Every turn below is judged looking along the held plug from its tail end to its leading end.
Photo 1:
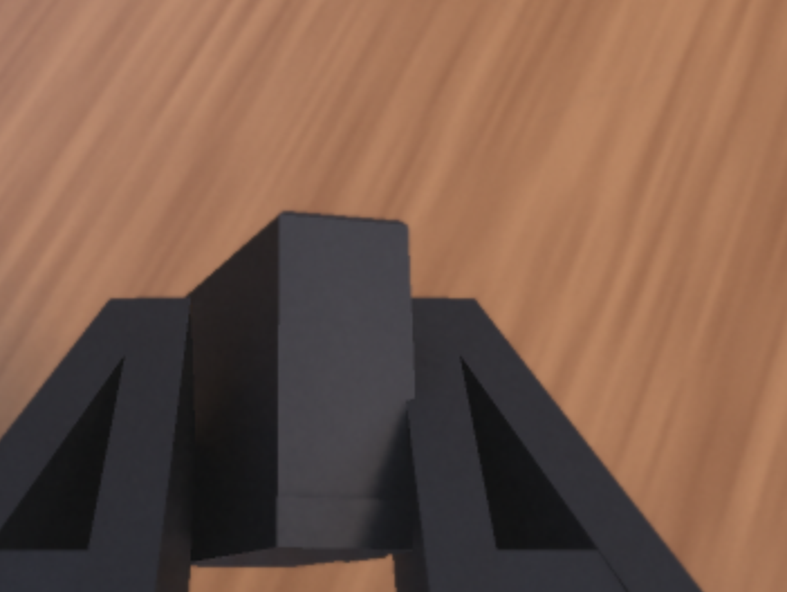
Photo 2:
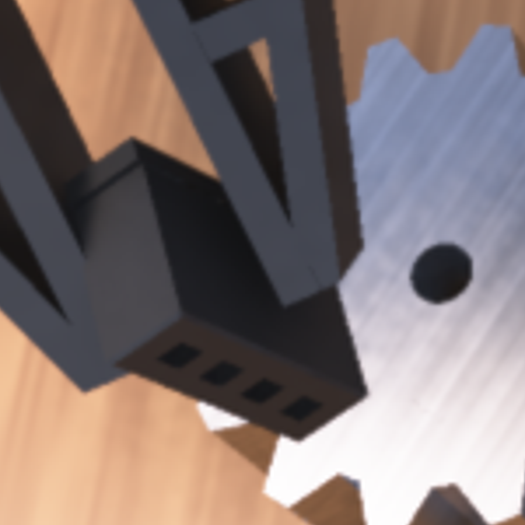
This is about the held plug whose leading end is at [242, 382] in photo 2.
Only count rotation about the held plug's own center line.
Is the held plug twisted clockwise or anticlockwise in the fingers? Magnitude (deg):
18° clockwise

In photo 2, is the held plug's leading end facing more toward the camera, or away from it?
Toward

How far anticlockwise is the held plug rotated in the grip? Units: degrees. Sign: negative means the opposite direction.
-18
